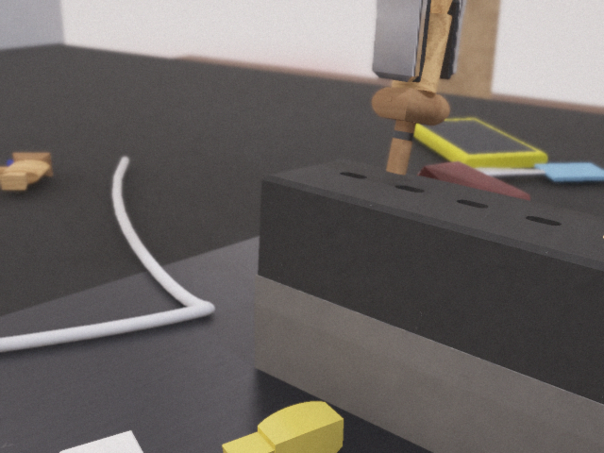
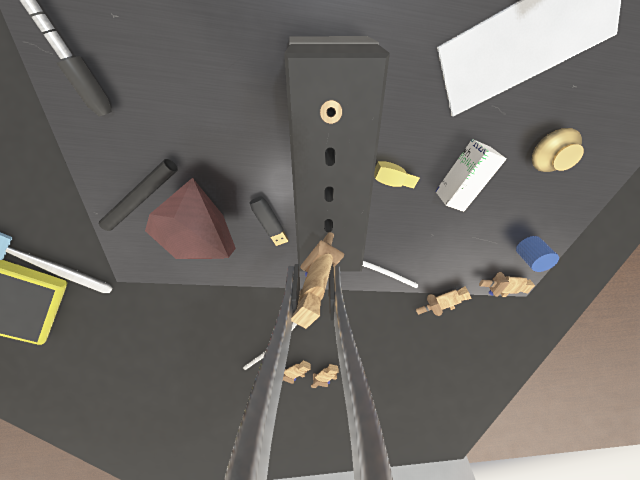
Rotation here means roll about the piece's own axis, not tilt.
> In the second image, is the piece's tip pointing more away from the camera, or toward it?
Away
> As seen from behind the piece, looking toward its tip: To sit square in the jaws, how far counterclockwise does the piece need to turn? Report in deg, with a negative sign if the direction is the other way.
29
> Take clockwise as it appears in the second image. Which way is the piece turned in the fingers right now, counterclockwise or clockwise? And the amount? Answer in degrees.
29° clockwise
